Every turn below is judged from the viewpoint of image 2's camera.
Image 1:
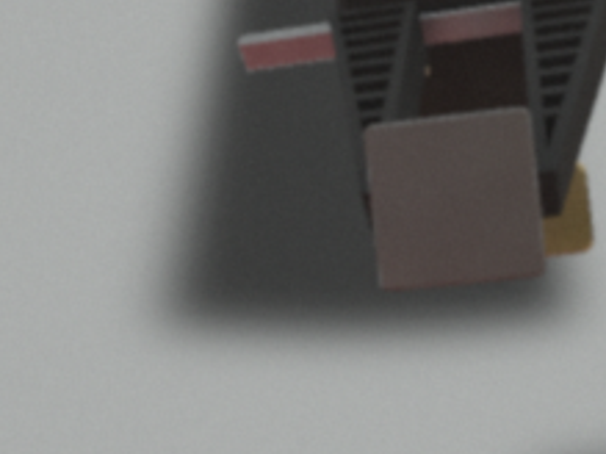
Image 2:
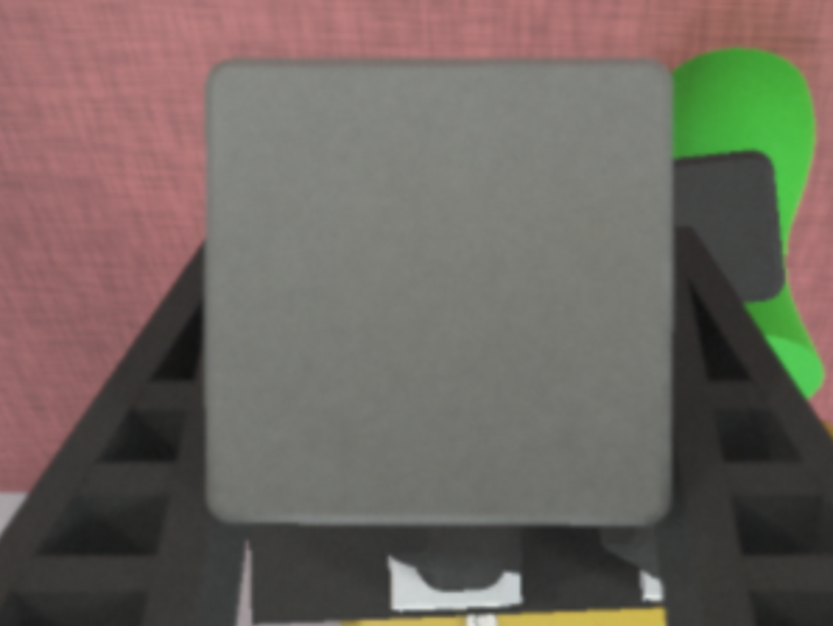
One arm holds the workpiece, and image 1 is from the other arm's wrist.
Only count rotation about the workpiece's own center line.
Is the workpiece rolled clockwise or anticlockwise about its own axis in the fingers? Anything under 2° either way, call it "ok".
ok
